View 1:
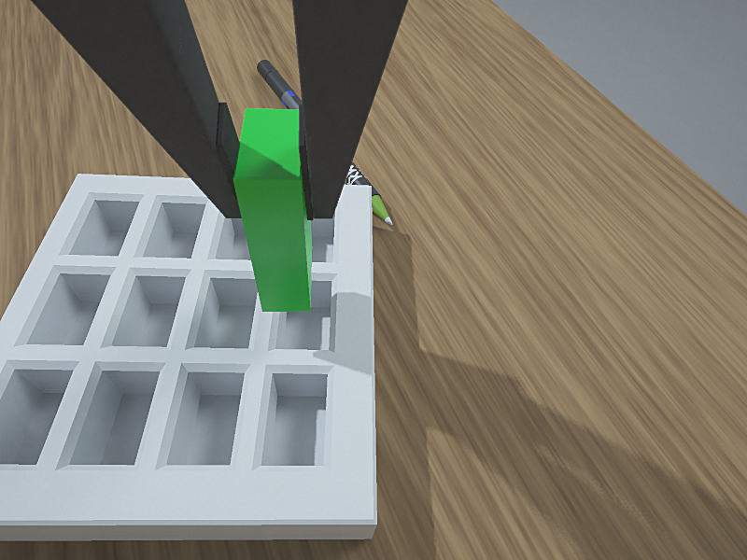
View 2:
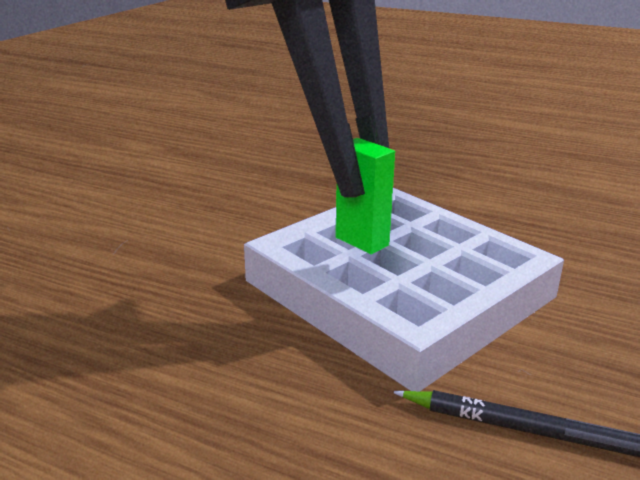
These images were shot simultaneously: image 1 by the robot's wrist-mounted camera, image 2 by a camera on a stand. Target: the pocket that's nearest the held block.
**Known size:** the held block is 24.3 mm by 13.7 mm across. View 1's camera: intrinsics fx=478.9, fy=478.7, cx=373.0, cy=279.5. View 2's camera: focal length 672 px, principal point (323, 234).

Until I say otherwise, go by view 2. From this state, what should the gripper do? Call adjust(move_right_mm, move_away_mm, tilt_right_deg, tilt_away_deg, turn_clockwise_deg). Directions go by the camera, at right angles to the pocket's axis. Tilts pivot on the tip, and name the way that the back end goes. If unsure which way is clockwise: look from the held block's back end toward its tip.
adjust(-2.8, -2.9, 0, 0, 2)
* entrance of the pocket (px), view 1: (304, 310)
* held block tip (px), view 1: (288, 278)
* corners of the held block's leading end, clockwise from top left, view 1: (268, 248), (312, 248), (310, 311), (262, 312)
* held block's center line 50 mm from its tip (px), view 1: (271, 142)
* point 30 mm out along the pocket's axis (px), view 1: (299, 252)
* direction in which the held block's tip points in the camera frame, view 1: [-0.07, 0.60, 0.80]
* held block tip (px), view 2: (362, 241)
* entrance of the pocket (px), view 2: (355, 274)
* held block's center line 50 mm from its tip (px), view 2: (365, 148)
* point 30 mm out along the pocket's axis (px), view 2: (357, 221)
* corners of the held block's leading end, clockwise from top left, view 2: (335, 238), (353, 229), (389, 245), (371, 255)
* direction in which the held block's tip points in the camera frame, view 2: [-0.01, 0.88, 0.47]
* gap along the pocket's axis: 17.4 mm
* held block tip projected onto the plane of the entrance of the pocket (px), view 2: (361, 271)
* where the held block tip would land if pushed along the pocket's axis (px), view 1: (292, 309)
